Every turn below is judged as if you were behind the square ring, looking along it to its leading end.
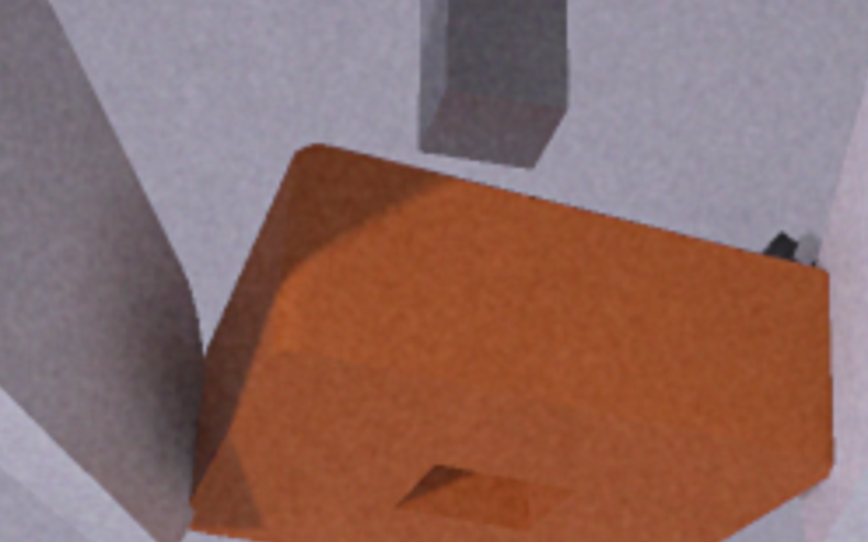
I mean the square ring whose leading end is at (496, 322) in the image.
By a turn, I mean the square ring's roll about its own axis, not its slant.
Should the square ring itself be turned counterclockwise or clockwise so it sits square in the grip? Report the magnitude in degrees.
22 deg counterclockwise
